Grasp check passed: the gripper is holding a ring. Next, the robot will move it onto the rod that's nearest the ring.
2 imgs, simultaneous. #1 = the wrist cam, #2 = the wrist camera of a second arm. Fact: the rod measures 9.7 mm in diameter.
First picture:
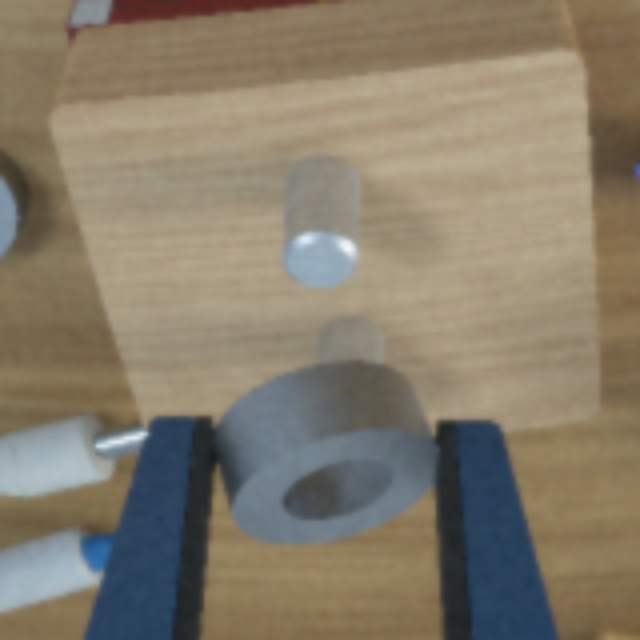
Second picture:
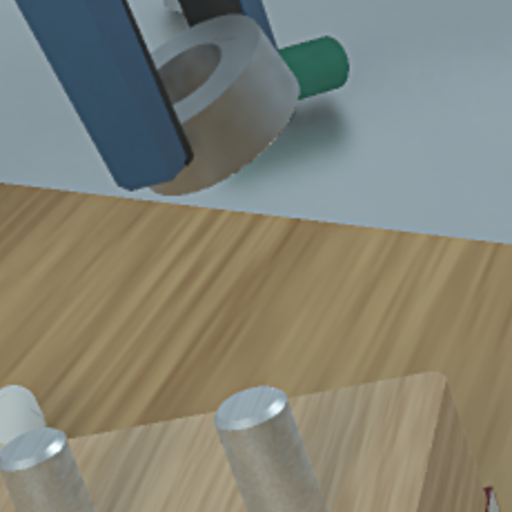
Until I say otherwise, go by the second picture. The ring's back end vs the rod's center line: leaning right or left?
Left

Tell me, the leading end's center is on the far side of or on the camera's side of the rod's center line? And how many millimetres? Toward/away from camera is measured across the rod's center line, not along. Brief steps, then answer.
The second picture: leading end at [221, 132], rod at [247, 403]
The first picture: leading end at [314, 421], rod at [320, 265]
Let g be the gap along the axis, d the offset away from the second picture's camera, and s the offset to the right in the second picture
s ≈ 8.3 mm
In the second picture it looks 30.3 mm out along the axis: 0.91 g + 0.42 d - 0.01 s = 30.3
In the first picture it looks -0.3 mm across the axis (right is positive): -0.87 d - 0.5 s = -0.3
Solving: g = 35.4 mm, d = -4.4 mm
=> Camera's side, 4.4 mm

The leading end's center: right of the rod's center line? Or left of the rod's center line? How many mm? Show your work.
Leading end at [221, 132], rod at [247, 403]
Gap along the axis ≈ 35.6 mm
Pushed straight on, it lands at [316, 394]
Its miss has a component of 67.3 px right
Scale that way ≈ 8.1 px/mm
Offset = 67.3 / 8.1 = 8.3 mm
=> Right, 8.3 mm

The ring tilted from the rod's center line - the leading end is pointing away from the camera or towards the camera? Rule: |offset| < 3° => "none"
Away
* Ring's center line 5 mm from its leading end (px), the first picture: [327, 459]
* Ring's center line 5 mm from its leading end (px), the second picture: [198, 101]
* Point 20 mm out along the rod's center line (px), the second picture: [195, 261]
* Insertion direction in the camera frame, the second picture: [0.33, 0.91, 0.24]
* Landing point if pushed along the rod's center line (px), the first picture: [318, 209]

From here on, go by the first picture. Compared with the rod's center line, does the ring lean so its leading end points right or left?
Left

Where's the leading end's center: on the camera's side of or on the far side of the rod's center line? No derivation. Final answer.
Camera's side

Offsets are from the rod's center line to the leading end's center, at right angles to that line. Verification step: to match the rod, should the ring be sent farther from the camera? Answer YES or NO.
YES
